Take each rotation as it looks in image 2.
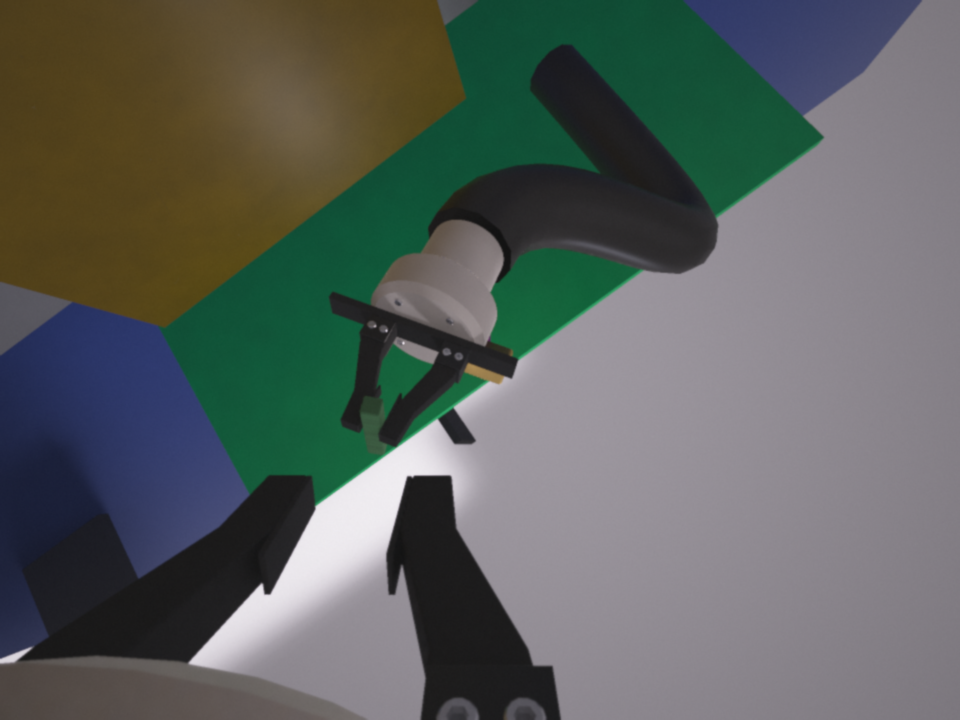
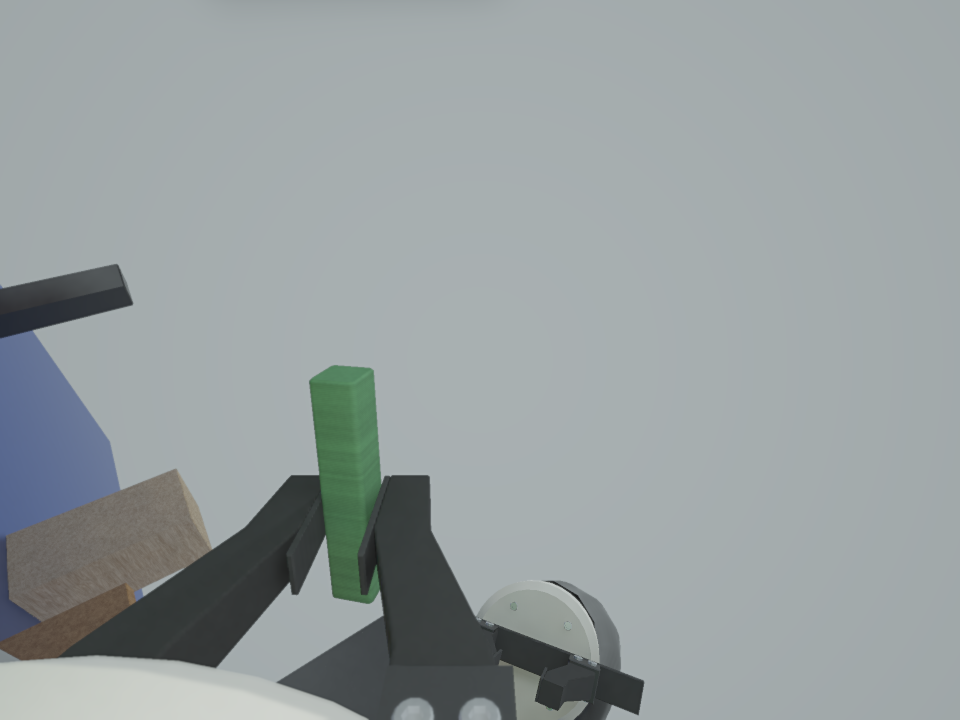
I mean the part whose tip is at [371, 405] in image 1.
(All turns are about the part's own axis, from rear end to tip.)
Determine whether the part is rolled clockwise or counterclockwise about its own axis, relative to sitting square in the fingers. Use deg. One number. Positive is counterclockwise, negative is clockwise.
-13
